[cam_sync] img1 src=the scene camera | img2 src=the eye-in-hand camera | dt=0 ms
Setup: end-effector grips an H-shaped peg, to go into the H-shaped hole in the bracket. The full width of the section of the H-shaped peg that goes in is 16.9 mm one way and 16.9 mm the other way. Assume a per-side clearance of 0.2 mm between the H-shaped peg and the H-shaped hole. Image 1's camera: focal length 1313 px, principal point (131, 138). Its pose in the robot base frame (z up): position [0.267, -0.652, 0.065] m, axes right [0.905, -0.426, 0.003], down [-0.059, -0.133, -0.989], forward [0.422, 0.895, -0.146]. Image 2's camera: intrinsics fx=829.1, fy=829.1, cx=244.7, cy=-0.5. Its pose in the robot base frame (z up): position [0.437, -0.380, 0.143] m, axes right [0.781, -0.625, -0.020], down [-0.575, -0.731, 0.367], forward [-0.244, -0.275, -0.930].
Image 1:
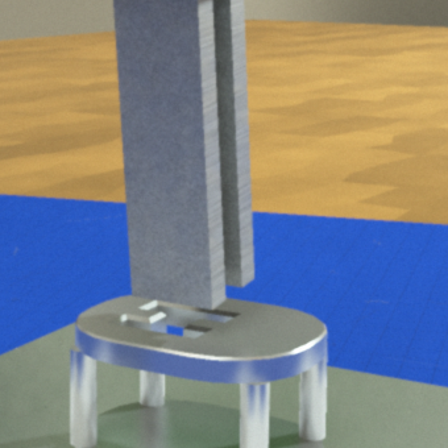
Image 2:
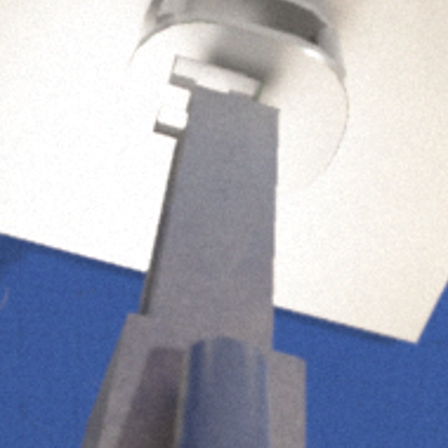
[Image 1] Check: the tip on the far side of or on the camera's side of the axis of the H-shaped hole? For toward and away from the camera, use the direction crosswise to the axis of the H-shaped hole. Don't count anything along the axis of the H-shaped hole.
camera's side

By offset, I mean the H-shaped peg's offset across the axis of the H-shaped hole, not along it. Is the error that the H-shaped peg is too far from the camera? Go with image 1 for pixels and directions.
No

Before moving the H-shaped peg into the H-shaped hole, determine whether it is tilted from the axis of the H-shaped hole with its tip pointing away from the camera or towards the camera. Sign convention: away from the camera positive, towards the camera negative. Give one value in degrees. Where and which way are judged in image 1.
6

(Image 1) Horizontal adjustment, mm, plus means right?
-4 mm

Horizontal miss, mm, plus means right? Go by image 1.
4 mm

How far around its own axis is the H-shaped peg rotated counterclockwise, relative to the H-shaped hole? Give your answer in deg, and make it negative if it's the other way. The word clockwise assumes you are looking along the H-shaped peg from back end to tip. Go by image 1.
-1

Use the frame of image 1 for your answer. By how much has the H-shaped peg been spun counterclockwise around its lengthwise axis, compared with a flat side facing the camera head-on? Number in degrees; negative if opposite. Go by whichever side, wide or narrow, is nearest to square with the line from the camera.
-30

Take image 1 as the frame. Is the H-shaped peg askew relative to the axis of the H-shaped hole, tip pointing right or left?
right

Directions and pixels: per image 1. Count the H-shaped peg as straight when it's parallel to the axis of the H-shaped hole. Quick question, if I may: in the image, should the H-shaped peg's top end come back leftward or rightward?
It should come back 3° rightward.
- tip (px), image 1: (193, 287)
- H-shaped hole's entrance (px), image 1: (174, 318)
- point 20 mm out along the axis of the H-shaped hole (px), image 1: (175, 214)
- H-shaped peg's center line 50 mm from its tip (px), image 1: (180, 23)
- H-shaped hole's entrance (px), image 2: (207, 107)
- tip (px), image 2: (225, 129)
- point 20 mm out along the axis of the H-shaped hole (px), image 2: (200, 161)
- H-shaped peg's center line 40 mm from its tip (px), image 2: (204, 289)
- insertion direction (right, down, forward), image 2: [0.02, -0.37, 0.93]
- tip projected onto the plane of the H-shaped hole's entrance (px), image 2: (226, 112)
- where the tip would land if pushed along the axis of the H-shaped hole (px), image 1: (193, 321)
